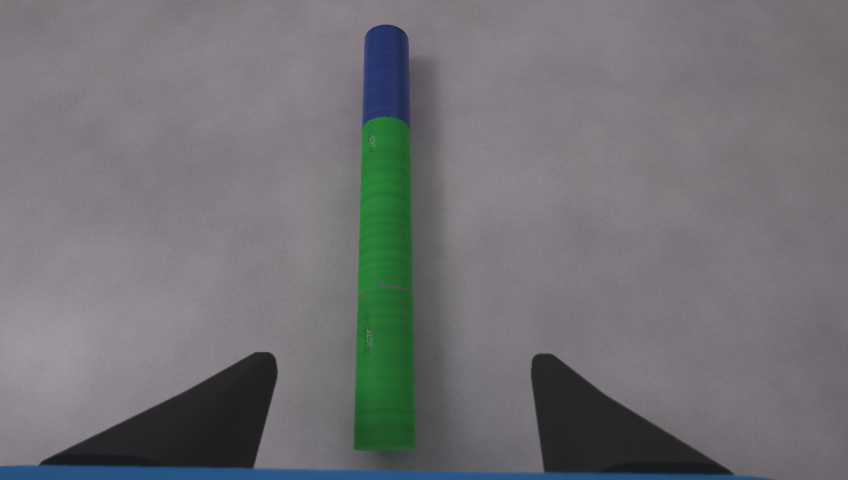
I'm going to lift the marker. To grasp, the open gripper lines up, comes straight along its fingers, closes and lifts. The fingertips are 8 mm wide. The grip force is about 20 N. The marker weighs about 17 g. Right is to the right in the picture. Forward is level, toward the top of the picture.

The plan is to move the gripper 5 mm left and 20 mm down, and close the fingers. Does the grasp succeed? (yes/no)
yes

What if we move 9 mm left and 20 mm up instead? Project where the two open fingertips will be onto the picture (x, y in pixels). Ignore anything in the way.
(207, 345) and (500, 347)
